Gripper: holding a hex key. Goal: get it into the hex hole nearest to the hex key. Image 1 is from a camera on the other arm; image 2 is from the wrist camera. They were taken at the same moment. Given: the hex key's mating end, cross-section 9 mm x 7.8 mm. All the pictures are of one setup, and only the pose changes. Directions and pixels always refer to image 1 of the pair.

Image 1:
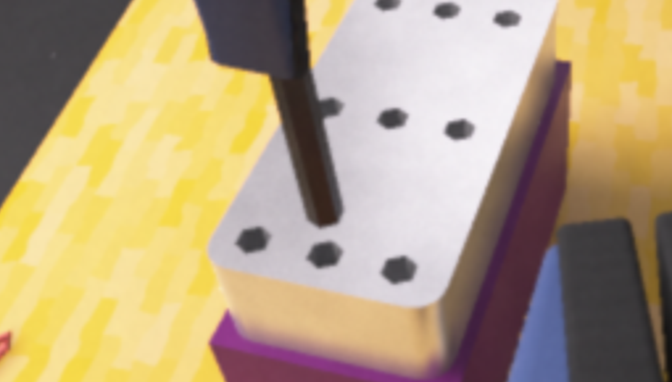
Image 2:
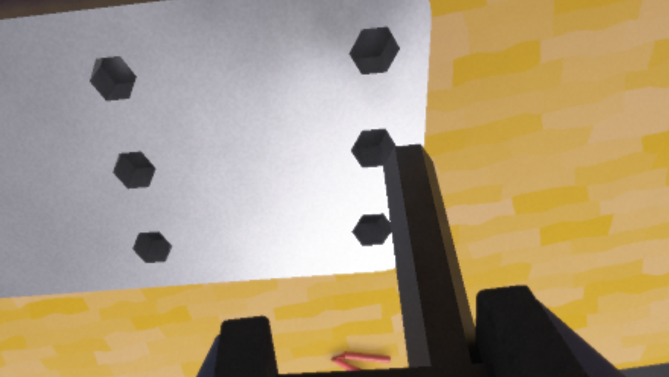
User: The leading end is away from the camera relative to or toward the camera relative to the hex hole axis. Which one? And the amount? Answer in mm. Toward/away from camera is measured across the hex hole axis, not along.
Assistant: toward, 6 mm

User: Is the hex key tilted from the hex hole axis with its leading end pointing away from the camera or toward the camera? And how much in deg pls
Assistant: toward, 5°

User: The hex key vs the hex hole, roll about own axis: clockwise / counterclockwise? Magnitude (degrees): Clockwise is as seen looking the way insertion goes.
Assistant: counterclockwise, 3°

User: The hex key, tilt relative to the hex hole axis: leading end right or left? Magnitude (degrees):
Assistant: right, 1°

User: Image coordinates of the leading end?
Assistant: (326, 217)

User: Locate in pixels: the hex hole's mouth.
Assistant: (324, 254)

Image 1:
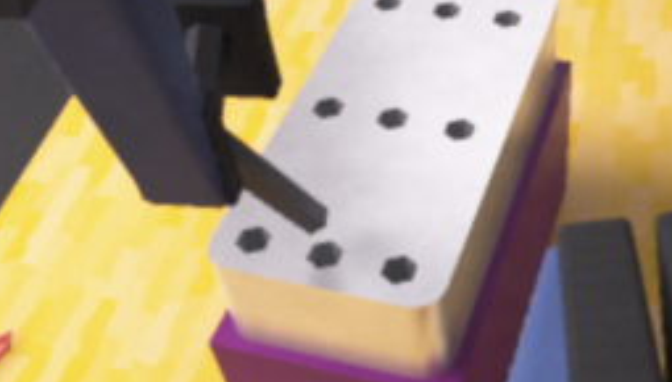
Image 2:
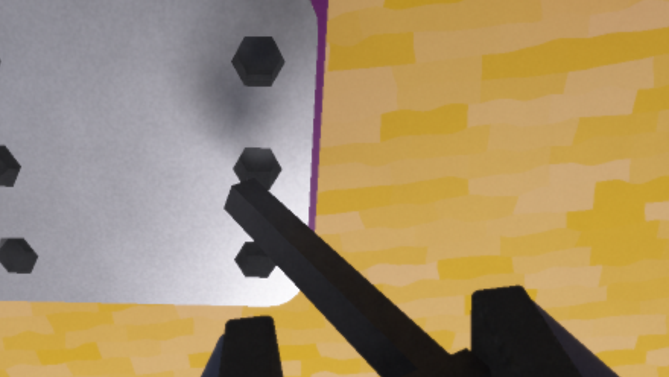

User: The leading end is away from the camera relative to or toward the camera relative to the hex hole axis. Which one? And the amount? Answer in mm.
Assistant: away, 3 mm

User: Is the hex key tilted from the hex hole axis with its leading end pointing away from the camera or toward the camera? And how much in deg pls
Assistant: away, 21°

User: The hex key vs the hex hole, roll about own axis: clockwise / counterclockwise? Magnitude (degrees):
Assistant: counterclockwise, 9°

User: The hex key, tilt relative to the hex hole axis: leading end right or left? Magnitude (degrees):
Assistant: right, 17°

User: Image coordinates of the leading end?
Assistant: (313, 218)

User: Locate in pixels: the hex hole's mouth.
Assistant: (324, 254)

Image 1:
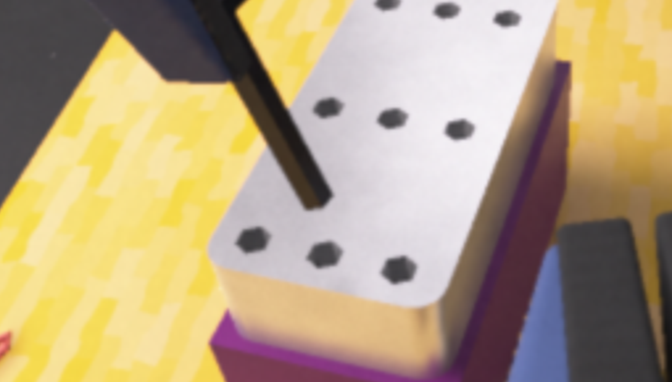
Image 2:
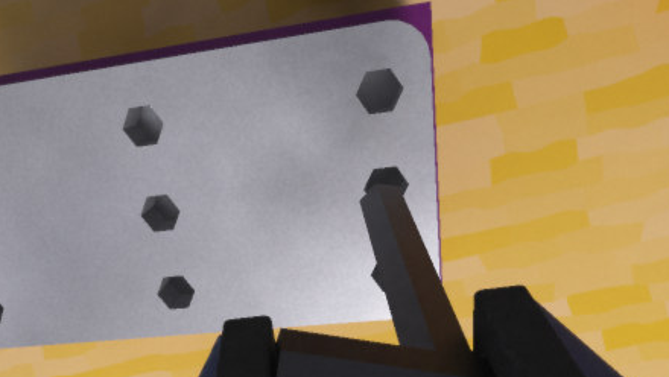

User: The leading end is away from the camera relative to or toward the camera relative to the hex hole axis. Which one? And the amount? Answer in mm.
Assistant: away, 1 mm

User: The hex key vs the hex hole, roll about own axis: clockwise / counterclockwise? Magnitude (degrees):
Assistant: clockwise, 18°

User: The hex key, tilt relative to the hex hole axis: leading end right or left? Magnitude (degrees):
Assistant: right, 11°

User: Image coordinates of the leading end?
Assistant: (317, 198)

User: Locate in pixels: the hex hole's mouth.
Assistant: (324, 254)

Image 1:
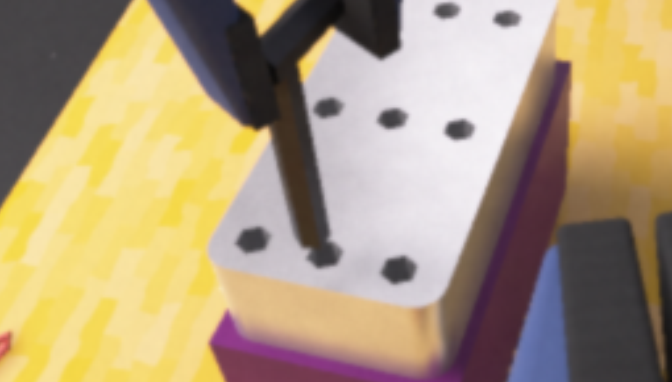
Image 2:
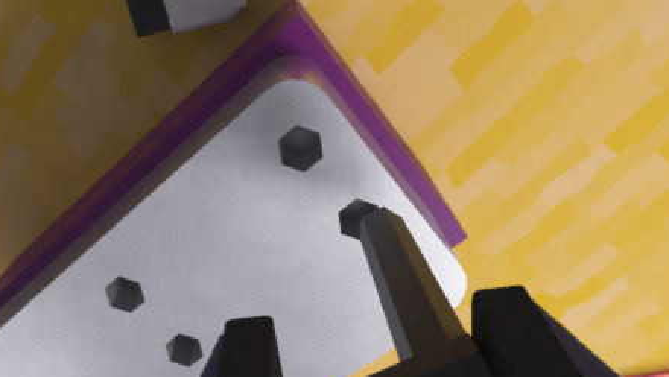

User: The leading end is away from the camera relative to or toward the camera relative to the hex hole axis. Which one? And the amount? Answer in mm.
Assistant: toward, 3 mm

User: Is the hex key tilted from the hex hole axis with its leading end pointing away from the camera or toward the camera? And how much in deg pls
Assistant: away, 4°

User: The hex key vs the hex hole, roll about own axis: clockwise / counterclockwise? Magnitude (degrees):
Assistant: clockwise, 11°

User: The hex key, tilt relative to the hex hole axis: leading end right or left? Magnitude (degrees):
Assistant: left, 1°

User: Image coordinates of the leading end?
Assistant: (312, 237)

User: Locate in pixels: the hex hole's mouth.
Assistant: (324, 254)

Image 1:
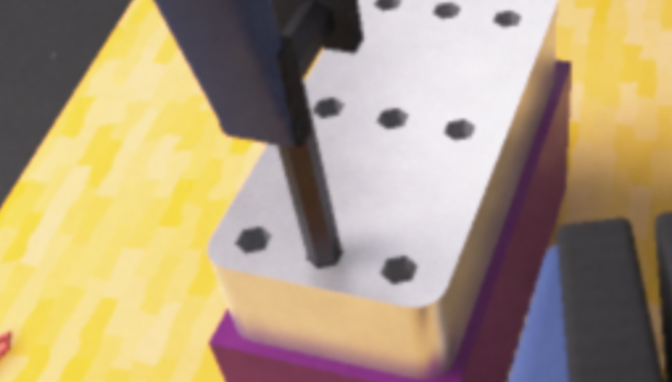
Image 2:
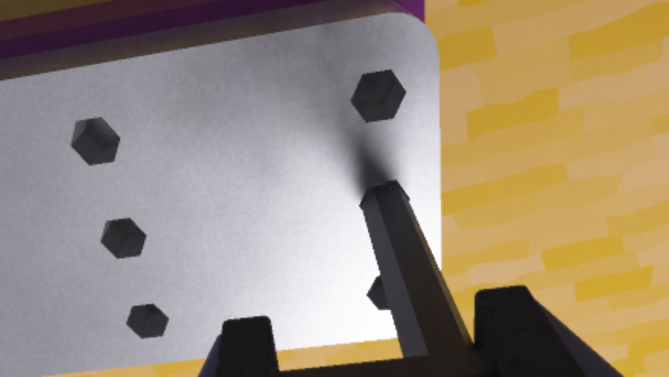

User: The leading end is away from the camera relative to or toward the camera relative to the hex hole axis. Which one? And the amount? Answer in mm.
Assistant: 0 mm

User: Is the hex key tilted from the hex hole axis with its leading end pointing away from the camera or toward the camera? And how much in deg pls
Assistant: 0°

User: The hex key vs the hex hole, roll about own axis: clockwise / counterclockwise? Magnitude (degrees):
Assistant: 0°

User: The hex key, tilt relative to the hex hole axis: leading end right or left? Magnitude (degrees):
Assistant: 0°

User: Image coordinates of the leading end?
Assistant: (324, 254)

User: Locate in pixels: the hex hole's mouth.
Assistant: (324, 254)
